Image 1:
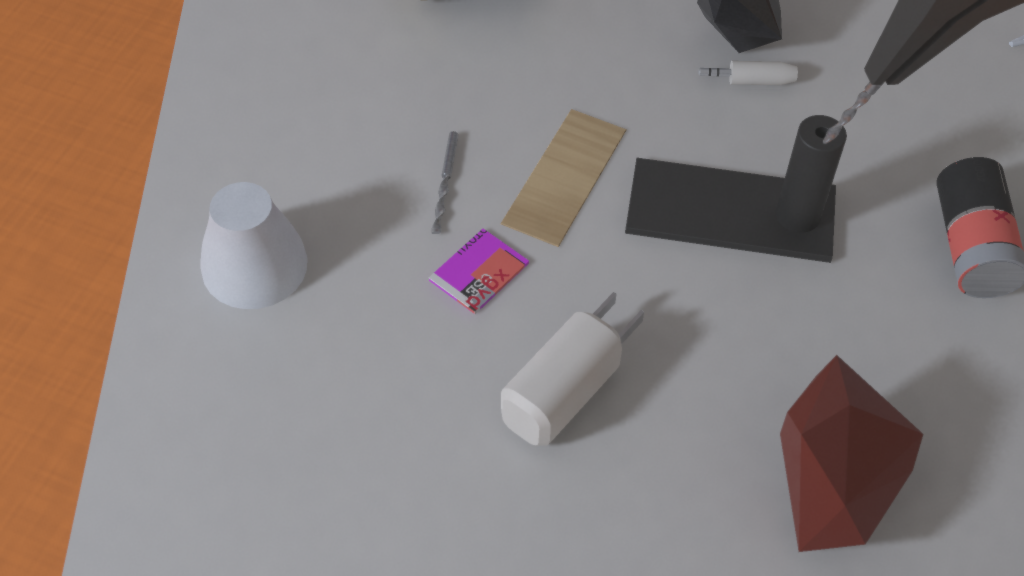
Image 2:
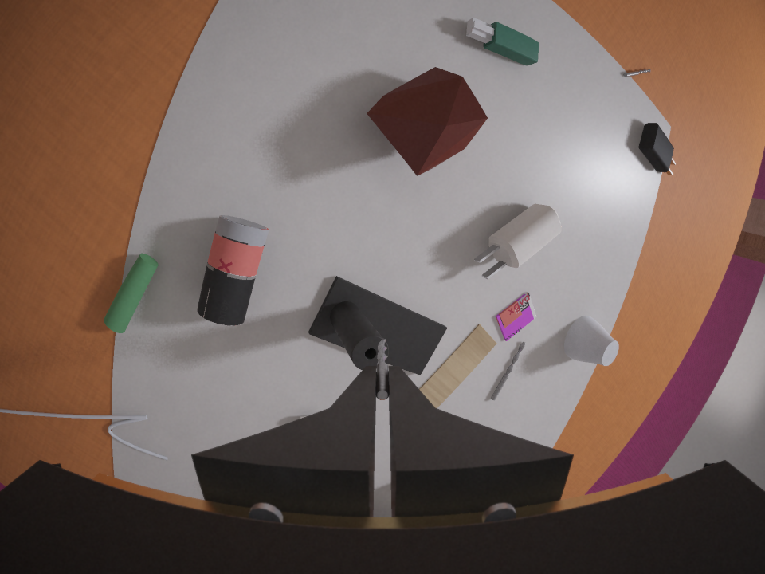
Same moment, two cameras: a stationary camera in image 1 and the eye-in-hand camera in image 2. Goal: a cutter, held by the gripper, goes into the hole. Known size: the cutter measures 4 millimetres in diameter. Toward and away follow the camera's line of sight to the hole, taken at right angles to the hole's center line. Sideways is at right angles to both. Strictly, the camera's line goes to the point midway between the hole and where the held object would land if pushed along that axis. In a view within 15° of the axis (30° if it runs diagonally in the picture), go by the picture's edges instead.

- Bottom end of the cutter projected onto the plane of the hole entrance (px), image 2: (378, 337)
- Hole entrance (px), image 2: (370, 353)
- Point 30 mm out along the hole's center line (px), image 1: (839, 76)
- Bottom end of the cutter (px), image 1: (825, 140)
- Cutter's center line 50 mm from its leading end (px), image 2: (382, 392)
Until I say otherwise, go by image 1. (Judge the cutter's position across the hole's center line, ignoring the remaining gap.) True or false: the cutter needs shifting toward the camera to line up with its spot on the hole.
False
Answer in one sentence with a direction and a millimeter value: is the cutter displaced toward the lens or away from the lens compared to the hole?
It is displaced 8.3 mm toward the lens.
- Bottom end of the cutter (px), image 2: (382, 342)
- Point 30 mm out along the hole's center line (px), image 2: (393, 387)
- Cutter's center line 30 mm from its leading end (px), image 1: (871, 88)
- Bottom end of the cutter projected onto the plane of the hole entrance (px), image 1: (822, 150)
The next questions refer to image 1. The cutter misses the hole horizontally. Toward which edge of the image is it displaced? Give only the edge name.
right
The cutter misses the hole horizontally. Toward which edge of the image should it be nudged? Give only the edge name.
left
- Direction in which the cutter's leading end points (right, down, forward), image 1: [-0.35, 0.52, 0.78]
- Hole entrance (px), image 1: (822, 132)
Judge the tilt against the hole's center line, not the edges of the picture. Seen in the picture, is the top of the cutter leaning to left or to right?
right
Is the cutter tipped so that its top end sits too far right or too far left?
right
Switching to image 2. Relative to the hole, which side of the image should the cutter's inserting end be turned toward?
Left
